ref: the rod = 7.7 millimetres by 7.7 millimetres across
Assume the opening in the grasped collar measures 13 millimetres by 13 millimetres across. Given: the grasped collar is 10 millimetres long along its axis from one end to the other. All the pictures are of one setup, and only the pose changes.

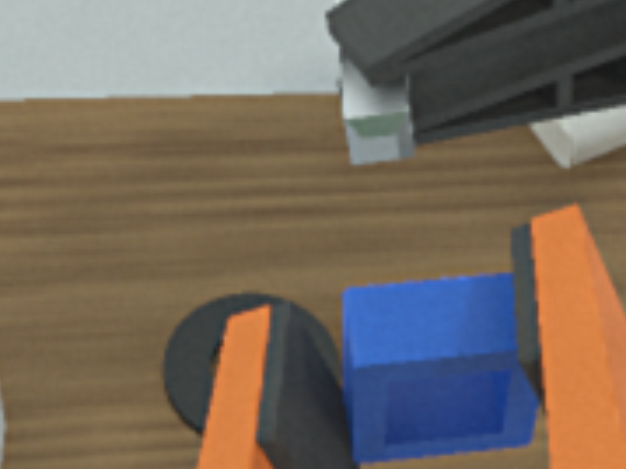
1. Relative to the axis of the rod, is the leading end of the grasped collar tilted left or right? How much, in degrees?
Left, 4°

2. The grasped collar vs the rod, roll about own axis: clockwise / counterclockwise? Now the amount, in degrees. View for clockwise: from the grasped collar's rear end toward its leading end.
Clockwise, 7°

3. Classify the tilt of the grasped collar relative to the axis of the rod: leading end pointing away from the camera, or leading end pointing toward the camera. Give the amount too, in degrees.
Toward, 5°

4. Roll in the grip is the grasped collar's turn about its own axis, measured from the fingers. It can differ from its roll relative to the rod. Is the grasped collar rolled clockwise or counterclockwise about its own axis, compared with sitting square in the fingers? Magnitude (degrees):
Clockwise, 24°

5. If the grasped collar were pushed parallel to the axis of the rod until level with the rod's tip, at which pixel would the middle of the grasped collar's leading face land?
(415, 165)

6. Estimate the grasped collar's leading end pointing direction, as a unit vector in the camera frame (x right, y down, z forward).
[-0.15, -0.82, 0.55]

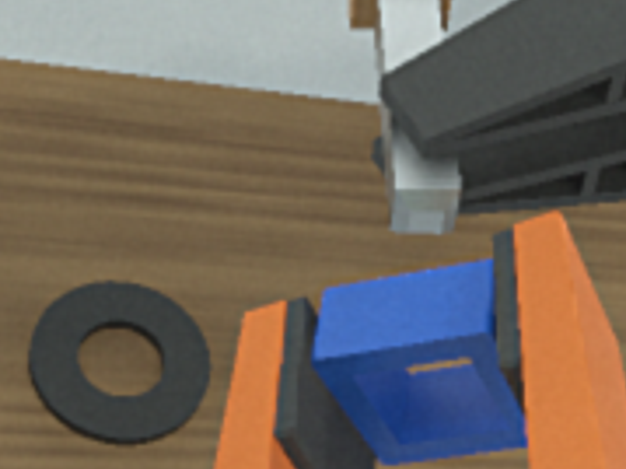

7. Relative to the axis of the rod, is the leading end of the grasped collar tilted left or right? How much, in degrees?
Right, 10°

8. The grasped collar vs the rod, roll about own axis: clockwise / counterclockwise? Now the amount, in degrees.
Counterclockwise, 28°

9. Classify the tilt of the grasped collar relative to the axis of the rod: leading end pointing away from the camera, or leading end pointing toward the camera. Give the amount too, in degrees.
Away, 2°

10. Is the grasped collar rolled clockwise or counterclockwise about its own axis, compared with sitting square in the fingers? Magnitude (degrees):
0°

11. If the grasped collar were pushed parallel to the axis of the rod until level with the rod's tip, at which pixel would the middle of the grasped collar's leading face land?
(429, 203)

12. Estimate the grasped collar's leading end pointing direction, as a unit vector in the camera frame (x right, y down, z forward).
[0.10, -0.78, 0.61]

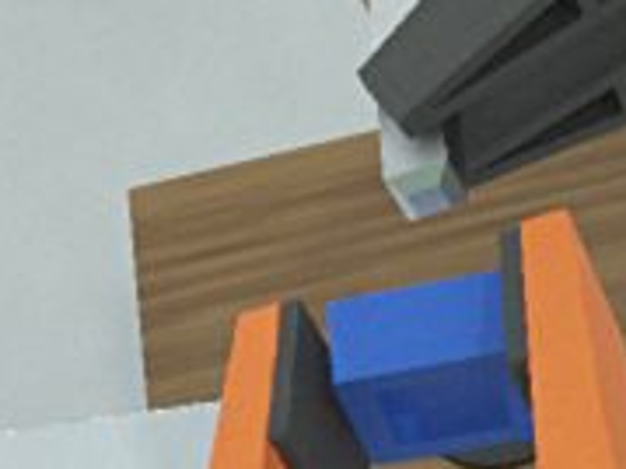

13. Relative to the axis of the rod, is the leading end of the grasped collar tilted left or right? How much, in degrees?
Left, 1°

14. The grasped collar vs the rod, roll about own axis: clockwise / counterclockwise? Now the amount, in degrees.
Clockwise, 10°

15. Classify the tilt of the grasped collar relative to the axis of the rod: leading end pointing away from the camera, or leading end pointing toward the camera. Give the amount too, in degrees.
Toward, 8°

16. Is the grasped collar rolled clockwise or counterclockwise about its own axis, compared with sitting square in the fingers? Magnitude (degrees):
Clockwise, 10°

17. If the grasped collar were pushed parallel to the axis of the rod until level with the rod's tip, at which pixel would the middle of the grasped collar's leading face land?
(424, 227)

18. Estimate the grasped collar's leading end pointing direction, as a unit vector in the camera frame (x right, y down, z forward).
[-0.11, -0.85, 0.51]
